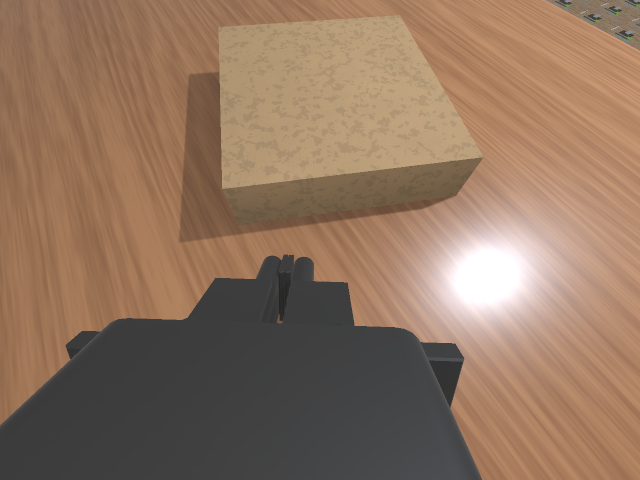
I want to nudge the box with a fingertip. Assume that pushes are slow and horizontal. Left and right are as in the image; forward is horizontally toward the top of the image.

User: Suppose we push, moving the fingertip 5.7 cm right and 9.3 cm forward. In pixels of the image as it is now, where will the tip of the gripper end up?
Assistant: (399, 121)

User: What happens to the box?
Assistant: It slides, and turns counterclockwise by about 25° (seen from above).
